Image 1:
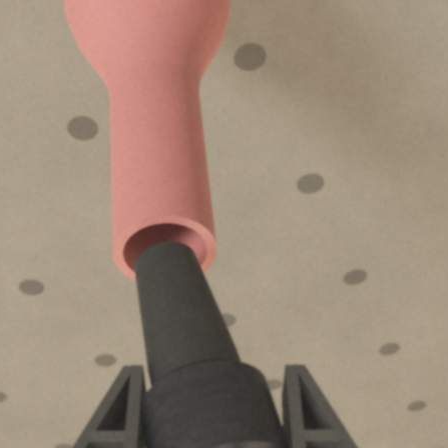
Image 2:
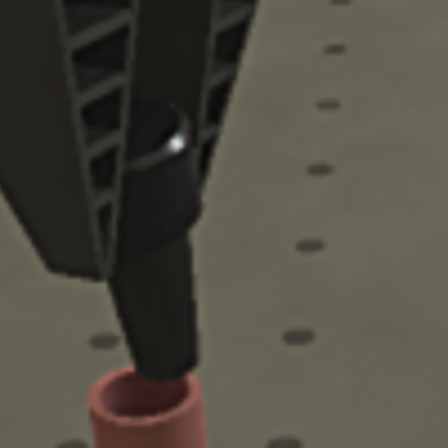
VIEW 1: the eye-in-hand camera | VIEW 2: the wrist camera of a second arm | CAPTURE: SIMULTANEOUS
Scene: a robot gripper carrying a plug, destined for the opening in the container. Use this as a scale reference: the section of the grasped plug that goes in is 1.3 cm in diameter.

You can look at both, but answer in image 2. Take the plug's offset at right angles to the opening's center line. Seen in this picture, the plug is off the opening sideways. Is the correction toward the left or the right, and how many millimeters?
Toward the left, 3.8 mm

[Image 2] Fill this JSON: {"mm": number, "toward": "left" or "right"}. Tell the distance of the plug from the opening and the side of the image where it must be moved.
{"mm": 3.8, "toward": "left"}

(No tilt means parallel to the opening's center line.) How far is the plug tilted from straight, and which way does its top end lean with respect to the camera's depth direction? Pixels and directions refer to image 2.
8.0 degrees, top end toward the camera

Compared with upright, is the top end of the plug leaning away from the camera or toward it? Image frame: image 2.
toward

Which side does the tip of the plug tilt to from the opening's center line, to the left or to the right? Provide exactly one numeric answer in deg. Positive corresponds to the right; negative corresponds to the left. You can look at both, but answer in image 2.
+3.7

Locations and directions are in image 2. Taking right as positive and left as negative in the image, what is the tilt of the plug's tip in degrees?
3.7°

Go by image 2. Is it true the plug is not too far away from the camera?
Yes

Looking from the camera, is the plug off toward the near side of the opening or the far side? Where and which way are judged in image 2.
Near side
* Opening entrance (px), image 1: (165, 252)
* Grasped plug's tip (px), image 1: (165, 264)
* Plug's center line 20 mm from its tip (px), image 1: (193, 365)
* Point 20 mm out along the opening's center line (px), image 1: (172, 351)
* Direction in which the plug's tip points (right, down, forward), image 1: [-0.24, -0.78, 0.58]
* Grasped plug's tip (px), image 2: (167, 360)
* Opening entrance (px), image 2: (144, 392)
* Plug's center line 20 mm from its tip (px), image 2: (145, 250)
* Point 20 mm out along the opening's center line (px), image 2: (130, 274)
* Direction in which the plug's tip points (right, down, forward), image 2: [0.13, 0.80, 0.59]
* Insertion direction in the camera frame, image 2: [0.09, 0.88, 0.46]
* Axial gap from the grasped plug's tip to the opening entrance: 0.66 cm
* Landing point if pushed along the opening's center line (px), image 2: (171, 398)
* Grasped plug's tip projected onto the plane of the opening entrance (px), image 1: (163, 233)
